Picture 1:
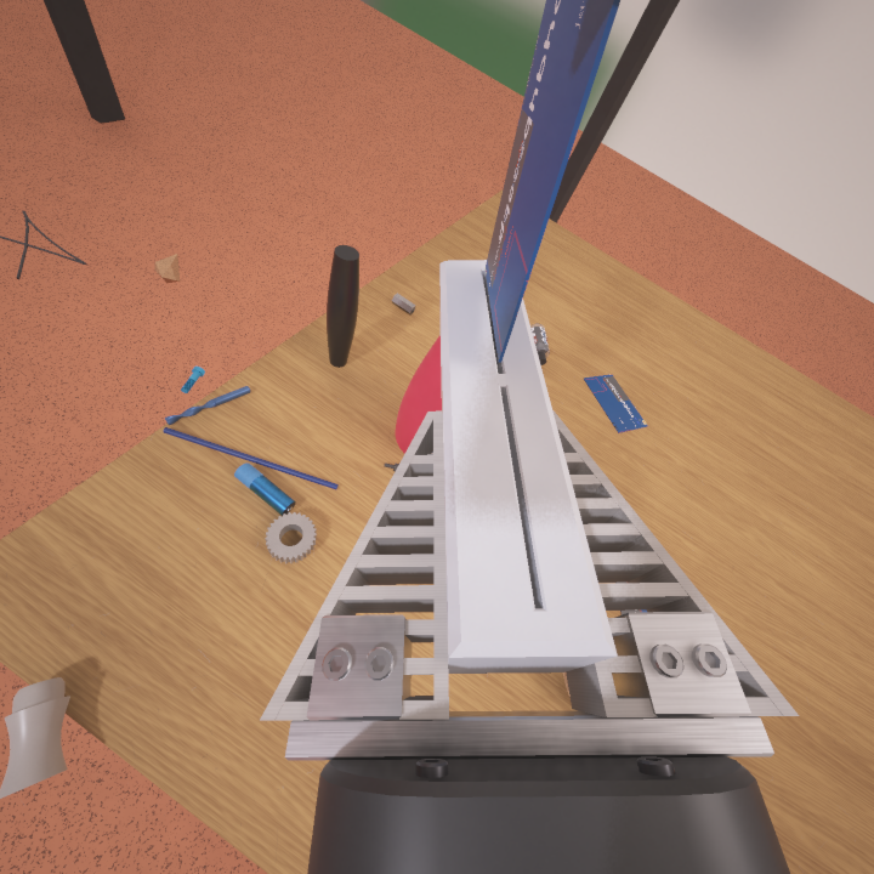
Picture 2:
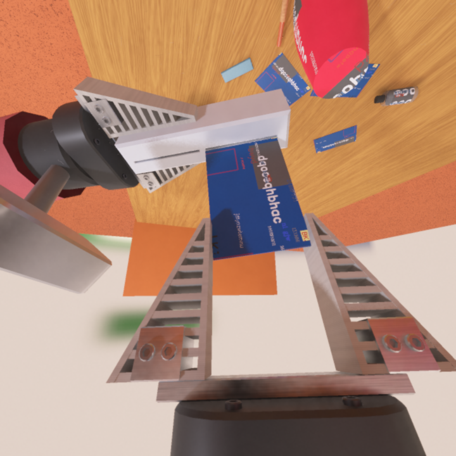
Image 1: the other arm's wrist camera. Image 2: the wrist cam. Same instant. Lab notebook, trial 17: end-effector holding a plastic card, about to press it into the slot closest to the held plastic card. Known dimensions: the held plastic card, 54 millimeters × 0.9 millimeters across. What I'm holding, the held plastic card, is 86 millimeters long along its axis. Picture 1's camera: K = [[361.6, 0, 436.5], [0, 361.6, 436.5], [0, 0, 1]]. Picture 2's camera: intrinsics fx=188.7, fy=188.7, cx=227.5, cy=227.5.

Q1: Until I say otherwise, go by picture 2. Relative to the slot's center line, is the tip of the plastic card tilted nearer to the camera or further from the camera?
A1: nearer
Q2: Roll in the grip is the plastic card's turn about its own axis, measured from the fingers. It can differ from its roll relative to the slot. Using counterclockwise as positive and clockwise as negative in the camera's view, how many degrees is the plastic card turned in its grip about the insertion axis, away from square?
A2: +5.9°
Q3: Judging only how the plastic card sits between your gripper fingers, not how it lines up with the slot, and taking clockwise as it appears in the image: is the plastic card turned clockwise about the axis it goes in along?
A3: No
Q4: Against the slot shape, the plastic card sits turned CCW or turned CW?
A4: CW
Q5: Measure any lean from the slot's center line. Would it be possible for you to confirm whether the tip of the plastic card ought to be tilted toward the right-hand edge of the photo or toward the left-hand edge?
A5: It ought to be tilted toward the right-hand edge.
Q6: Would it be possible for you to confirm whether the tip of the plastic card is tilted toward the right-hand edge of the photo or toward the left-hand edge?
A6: It is tilted toward the left-hand edge.
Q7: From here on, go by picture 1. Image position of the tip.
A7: (491, 308)
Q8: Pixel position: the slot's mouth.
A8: (491, 313)
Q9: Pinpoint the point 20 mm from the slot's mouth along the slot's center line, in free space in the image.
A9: (499, 249)
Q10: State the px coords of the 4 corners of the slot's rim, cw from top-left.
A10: (482, 270), (486, 270), (503, 370), (498, 370)
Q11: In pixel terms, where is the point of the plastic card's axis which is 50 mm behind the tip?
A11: (549, 92)
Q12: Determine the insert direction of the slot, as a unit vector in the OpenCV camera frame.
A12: [0.01, 0.60, 0.80]
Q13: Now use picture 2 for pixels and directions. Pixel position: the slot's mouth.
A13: (240, 143)
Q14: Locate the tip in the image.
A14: (240, 144)
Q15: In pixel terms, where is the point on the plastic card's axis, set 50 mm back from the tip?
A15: (251, 199)
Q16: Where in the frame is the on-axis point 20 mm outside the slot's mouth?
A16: (242, 159)
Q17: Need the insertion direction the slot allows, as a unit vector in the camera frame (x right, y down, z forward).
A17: [-0.03, -0.83, 0.56]
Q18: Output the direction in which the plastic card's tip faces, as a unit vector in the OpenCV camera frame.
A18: [-0.11, -0.89, 0.45]
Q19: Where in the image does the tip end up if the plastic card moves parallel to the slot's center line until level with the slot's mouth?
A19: (240, 143)
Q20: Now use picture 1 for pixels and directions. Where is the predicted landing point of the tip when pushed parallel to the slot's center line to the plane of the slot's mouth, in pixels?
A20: (491, 313)
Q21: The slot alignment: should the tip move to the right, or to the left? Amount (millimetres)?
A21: 0 mm
